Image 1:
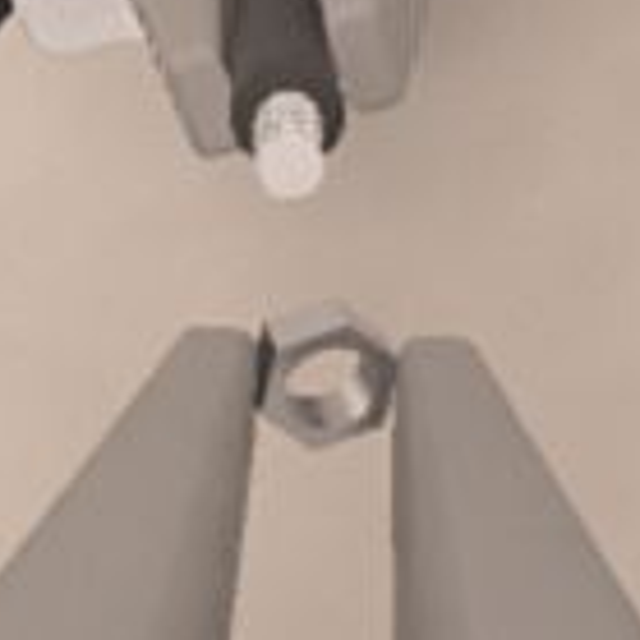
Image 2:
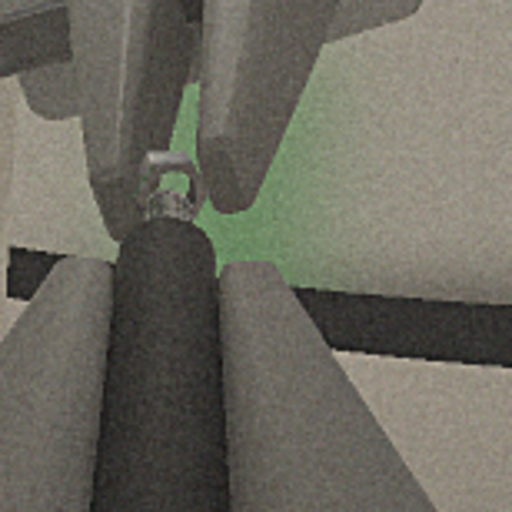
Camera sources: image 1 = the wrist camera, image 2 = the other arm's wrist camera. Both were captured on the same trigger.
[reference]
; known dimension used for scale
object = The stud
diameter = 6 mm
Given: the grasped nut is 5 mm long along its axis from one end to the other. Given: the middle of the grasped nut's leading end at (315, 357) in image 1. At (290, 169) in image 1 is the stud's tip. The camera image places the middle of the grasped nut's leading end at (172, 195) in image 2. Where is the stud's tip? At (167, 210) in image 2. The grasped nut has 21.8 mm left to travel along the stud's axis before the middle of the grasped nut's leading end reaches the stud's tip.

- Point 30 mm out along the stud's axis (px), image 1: (298, 321)
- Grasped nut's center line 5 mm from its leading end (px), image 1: (331, 388)
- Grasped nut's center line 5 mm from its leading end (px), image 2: (166, 183)
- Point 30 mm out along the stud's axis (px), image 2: (169, 125)
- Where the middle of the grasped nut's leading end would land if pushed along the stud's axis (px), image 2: (171, 264)
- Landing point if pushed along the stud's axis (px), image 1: (307, 245)

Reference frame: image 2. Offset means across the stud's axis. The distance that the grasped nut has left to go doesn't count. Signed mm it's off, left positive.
-0.6 mm

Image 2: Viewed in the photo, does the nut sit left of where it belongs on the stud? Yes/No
No

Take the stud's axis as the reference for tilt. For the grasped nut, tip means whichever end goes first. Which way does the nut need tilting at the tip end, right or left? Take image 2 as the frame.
Left

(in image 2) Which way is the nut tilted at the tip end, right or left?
Right

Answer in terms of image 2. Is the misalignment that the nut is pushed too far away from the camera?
Yes
